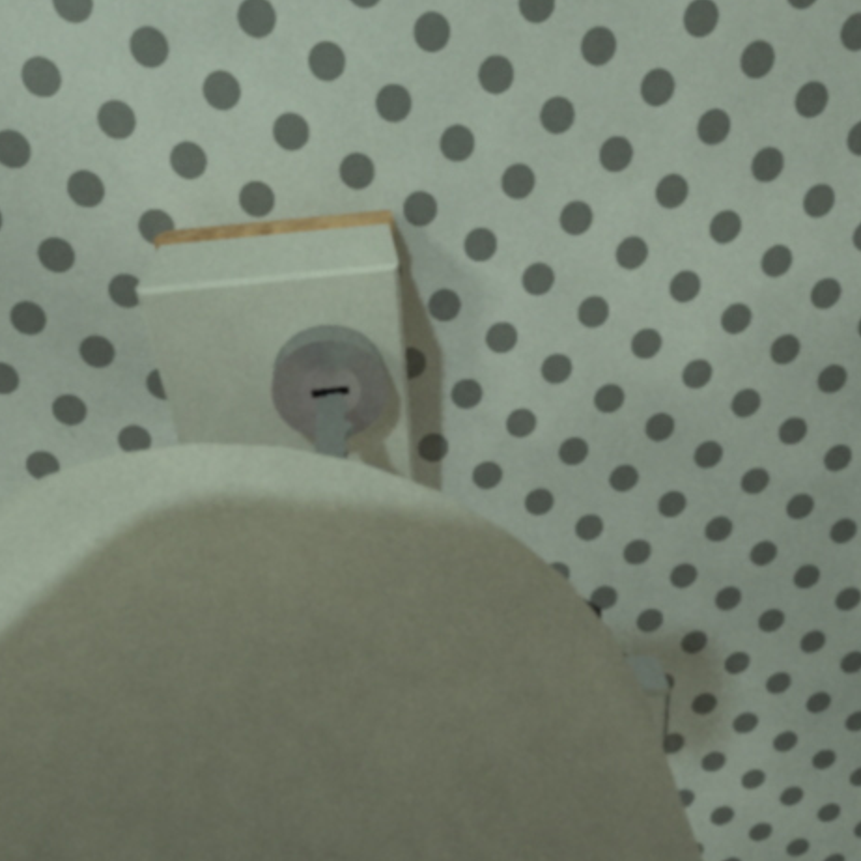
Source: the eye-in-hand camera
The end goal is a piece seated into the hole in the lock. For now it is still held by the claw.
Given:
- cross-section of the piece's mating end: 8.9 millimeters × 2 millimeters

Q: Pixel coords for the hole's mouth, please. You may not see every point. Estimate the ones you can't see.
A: x=330, y=391

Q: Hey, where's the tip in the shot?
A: x=335, y=397

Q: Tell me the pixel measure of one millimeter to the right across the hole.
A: 4.2

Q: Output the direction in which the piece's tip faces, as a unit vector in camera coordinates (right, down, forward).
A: [-0.10, -0.51, 0.85]

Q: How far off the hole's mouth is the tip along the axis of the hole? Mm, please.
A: 7.0 mm

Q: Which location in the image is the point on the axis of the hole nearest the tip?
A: x=330, y=407

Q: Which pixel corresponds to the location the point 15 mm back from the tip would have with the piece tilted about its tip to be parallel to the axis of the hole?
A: x=336, y=434

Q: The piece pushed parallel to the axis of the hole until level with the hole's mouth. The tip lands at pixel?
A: x=334, y=382

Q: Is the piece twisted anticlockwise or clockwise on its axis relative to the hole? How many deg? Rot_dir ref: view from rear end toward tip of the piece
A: 0°

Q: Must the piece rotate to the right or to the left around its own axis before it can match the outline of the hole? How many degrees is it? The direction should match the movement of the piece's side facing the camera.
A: 0°

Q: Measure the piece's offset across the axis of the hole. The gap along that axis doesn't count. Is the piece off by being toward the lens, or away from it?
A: Toward the lens, 2.7 mm.
